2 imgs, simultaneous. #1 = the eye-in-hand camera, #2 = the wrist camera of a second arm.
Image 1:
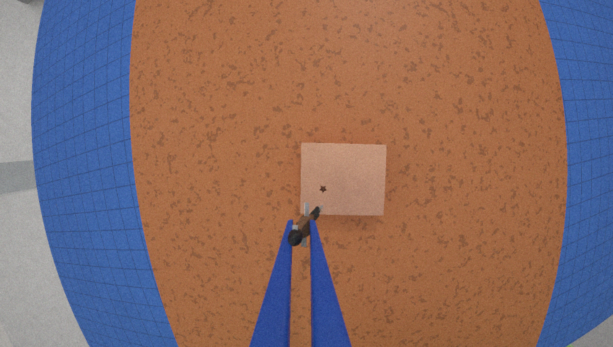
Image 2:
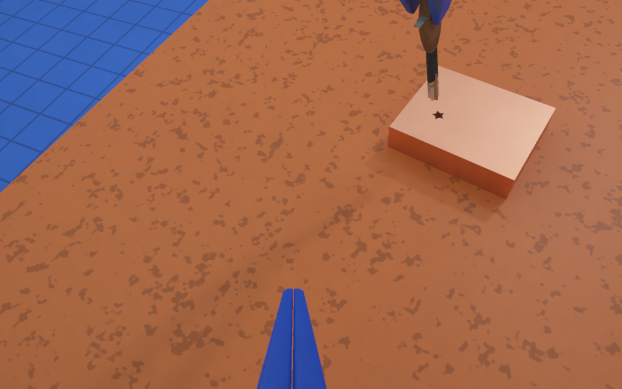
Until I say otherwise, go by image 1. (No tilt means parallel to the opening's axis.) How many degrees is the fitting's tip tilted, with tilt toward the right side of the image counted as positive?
9.7°
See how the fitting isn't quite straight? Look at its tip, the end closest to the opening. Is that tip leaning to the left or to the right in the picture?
Right
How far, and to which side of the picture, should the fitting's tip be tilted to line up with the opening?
9.7° to the left
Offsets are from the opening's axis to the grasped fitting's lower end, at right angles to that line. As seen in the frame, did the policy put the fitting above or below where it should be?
Below
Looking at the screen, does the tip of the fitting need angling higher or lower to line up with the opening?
Lower
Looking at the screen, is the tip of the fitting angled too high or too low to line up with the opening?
Too high
